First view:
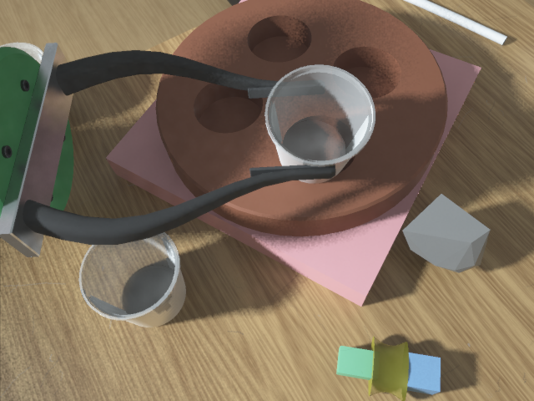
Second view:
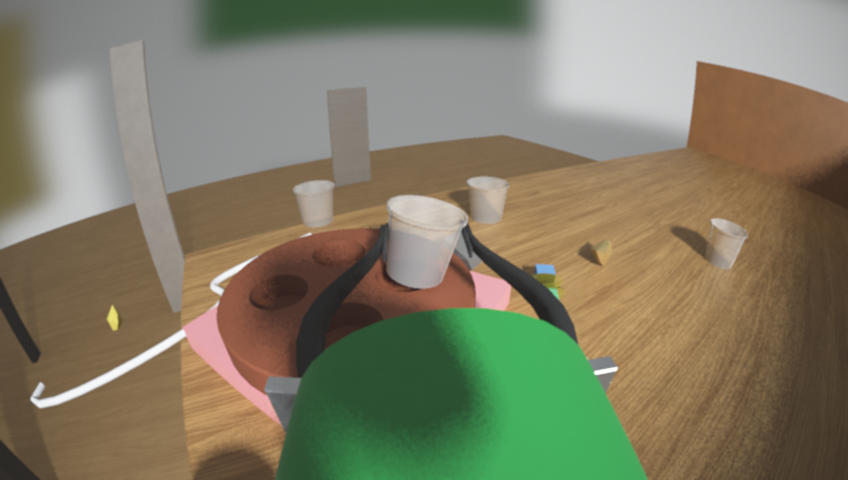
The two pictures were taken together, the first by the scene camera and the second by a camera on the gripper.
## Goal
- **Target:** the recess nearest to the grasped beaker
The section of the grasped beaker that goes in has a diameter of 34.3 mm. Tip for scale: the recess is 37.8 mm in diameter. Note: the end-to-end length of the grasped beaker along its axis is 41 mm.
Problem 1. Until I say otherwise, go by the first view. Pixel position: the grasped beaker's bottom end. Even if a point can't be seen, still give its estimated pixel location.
(312, 150)
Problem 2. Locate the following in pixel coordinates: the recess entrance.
(319, 145)
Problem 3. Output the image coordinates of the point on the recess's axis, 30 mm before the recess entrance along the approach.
(322, 107)
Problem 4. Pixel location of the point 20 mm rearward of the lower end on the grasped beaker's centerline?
(316, 133)
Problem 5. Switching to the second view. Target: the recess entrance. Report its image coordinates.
(405, 274)
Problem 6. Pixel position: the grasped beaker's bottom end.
(414, 272)
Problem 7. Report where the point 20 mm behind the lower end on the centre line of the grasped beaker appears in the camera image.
(420, 242)
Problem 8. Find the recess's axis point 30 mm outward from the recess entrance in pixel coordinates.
(404, 230)
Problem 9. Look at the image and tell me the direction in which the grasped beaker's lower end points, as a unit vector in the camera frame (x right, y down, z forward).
[-0.19, 0.89, 0.41]
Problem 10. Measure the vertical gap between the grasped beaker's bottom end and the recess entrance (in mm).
4
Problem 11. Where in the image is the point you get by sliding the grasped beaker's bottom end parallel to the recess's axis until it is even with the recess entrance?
(414, 277)
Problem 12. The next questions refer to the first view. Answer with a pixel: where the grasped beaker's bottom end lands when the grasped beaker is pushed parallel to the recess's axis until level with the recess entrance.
(312, 154)
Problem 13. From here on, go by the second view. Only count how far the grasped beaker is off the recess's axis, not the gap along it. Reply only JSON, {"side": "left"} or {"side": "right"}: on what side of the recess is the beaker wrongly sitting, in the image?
{"side": "right"}
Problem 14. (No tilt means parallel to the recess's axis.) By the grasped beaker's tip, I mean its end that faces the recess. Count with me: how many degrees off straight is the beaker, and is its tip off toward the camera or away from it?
2 degrees, toward the camera.
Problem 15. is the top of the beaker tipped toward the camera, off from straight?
no
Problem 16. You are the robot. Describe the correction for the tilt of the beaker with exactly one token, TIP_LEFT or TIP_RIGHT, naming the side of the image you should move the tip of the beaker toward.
TIP_RIGHT
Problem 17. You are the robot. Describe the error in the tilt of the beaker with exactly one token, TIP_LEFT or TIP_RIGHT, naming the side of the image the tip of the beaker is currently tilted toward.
TIP_LEFT
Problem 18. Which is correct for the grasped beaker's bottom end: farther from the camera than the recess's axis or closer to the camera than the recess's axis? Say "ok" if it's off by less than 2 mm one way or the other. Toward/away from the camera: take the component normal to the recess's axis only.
Closer
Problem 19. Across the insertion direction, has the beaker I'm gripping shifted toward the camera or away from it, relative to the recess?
It has shifted toward the camera.
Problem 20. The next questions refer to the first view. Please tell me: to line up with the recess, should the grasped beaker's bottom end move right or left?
Right
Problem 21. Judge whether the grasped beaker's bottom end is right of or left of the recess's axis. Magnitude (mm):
3 mm left
